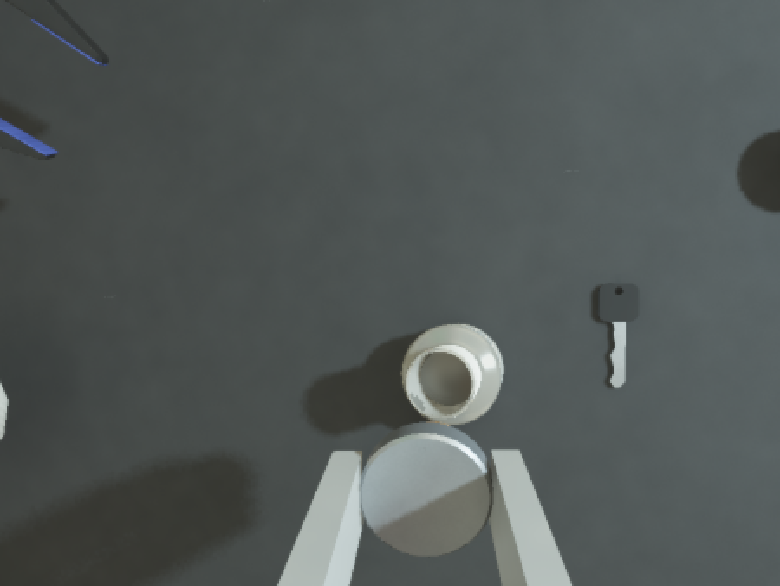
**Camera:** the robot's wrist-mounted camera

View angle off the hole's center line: 12 degrees
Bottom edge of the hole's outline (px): [439, 416]
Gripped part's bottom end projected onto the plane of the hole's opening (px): [451, 425]
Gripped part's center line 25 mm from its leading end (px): [425, 495]
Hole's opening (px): [439, 384]
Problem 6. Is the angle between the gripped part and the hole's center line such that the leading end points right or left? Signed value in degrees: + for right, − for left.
-5
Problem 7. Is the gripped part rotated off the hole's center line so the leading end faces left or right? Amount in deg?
Left, 5 degrees
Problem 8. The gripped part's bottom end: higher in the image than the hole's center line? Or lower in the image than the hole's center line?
Lower
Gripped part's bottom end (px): [432, 455]
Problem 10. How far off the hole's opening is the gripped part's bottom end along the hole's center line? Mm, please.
Hard to tell from nearly end-on: probably 39 to 61 mm. A side view would help.
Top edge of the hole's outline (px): [439, 351]
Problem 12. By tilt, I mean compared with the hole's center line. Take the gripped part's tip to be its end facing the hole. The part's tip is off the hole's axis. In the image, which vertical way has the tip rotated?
Up
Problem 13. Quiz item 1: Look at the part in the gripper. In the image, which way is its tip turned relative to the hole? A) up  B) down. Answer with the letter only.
A
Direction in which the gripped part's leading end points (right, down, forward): [0.02, -0.21, 0.98]
